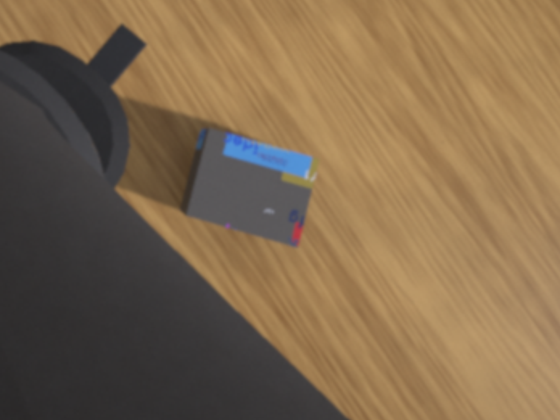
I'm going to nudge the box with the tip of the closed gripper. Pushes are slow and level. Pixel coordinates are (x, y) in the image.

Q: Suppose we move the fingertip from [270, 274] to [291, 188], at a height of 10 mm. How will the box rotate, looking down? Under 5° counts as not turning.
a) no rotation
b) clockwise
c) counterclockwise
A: c
